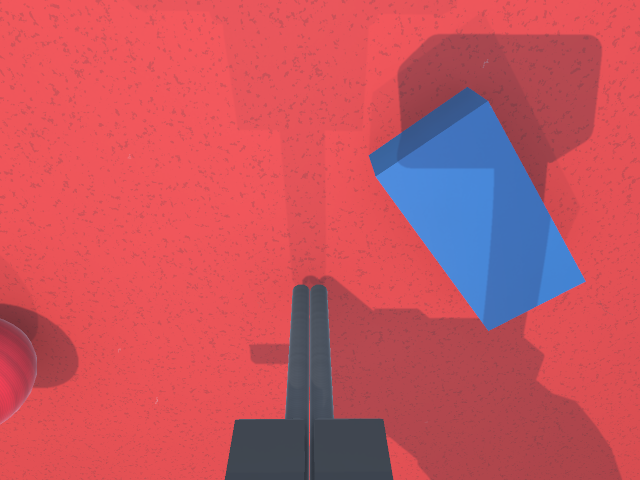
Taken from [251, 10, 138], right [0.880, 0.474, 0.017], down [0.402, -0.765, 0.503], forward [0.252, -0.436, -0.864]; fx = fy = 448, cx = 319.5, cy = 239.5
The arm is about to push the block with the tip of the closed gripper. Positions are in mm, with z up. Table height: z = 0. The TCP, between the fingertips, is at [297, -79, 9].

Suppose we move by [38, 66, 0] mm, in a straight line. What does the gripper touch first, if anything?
The block

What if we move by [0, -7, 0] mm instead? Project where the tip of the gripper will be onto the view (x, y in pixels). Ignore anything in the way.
[301, 315]

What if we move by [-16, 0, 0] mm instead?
[268, 284]
